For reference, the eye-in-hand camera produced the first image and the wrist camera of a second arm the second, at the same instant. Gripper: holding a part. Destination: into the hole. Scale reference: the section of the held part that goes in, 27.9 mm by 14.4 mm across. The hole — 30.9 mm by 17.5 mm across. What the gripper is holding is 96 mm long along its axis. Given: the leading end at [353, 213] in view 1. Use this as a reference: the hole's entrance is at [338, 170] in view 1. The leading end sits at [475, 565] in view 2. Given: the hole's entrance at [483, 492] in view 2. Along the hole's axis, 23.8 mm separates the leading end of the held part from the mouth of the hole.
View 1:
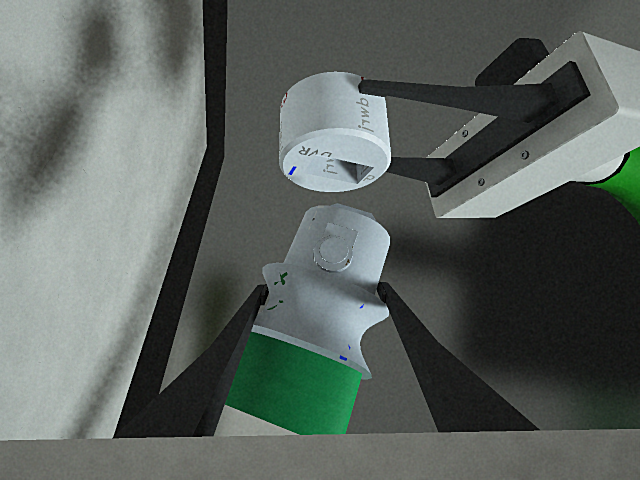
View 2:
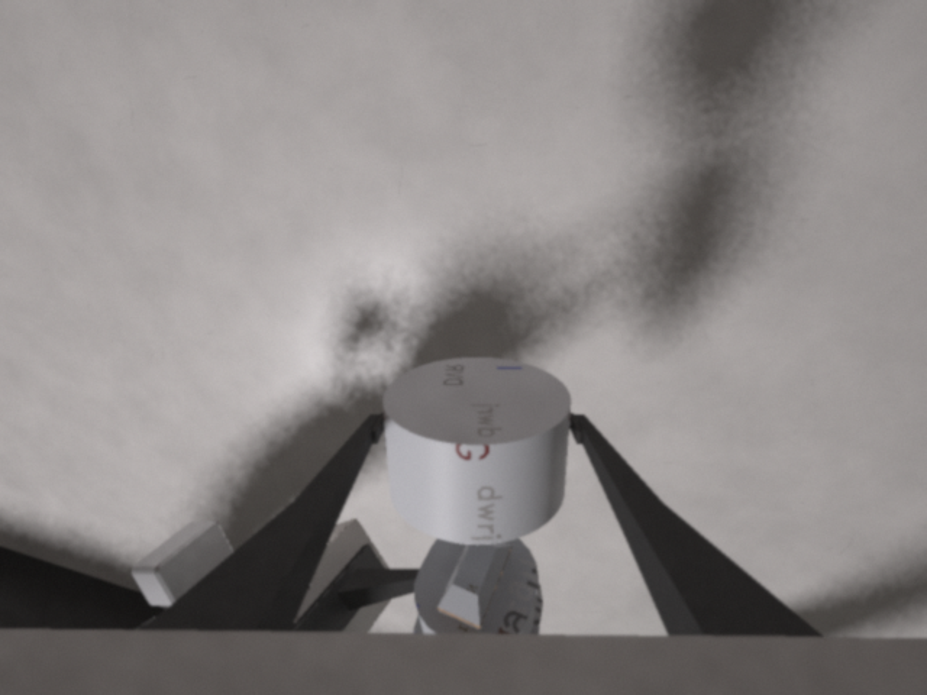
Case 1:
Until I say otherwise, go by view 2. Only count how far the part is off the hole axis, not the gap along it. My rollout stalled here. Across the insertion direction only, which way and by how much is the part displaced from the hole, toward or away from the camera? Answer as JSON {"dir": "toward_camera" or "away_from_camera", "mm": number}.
{"dir": "toward_camera", "mm": 6}

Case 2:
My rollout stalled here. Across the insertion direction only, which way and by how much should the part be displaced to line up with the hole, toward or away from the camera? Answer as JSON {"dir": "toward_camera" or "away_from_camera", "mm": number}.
{"dir": "away_from_camera", "mm": 6}

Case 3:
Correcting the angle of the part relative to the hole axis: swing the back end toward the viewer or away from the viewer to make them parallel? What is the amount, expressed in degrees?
toward, 21.6°

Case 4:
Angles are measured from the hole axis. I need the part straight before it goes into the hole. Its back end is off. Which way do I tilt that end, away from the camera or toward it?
Toward the camera.

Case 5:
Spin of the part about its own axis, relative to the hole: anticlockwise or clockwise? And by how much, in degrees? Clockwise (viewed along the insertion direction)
anticlockwise, 23.6°

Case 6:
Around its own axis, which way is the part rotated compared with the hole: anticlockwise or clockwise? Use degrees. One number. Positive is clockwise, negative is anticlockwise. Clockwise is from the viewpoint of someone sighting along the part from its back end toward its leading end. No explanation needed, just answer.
-23.6

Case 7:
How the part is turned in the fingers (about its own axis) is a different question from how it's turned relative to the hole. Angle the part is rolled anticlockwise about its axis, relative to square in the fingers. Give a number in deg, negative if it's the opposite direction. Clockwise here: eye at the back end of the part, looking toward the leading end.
-1.3

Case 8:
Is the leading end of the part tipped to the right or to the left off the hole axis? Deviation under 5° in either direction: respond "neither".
neither

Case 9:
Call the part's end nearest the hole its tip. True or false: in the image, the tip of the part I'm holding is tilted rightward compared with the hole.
False

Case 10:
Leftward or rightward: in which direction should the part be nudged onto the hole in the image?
Rightward

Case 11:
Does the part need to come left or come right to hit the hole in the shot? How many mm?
Right, 3 mm
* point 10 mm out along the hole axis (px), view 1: [339, 187]
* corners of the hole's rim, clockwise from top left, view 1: [316, 154], [374, 167], [357, 184], [303, 172]
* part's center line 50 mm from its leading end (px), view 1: [318, 309]
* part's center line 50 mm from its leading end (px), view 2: [479, 622]
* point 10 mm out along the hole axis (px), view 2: [483, 518]
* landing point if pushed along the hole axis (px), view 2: [475, 504]
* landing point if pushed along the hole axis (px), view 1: [351, 169]

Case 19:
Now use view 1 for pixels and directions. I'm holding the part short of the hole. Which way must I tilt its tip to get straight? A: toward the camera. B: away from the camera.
A
